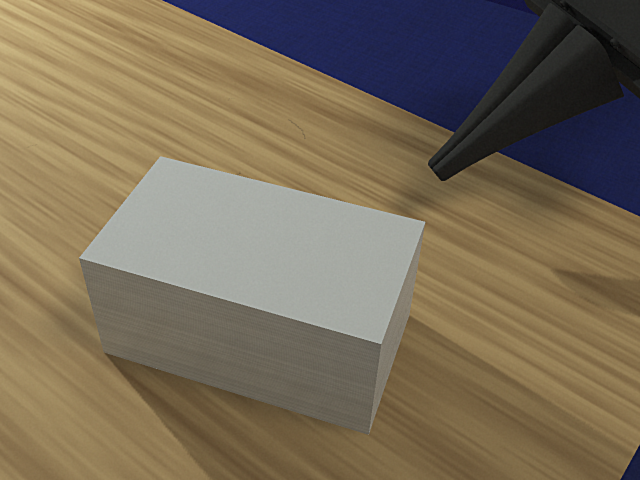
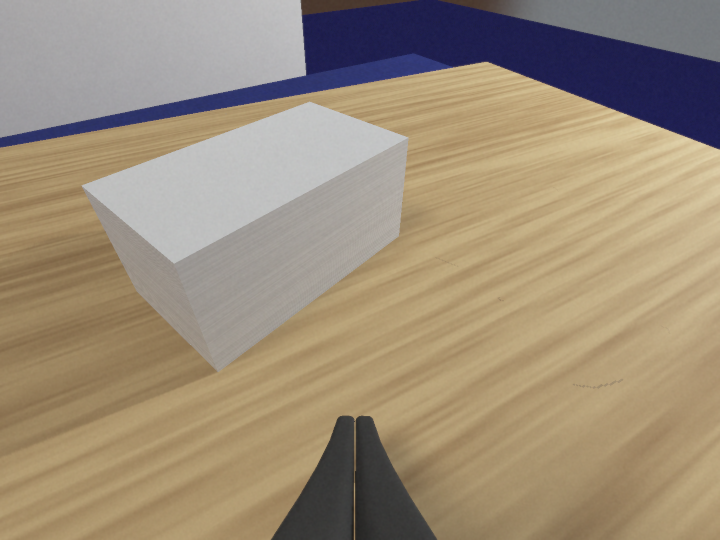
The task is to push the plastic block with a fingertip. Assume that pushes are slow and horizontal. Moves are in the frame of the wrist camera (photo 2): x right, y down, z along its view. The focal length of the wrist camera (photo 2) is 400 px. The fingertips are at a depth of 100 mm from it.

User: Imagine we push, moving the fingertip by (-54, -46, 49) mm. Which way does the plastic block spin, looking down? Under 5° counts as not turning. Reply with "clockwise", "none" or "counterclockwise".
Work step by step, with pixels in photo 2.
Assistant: The push goes from (355, 430) to (210, 255).
In photo 2, it goes mostly up.
The center of mass is at (271, 215).
The push's line passes left of the center of mass.
Pushing up, left of the center of mass, turns it clockwise.
Answer: clockwise

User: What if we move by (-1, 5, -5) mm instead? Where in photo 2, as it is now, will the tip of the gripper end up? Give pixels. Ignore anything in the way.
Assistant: (350, 457)

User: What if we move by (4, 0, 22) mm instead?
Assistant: (370, 401)

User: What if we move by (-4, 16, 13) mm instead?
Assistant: (339, 470)

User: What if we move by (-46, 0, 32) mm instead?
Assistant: (217, 391)
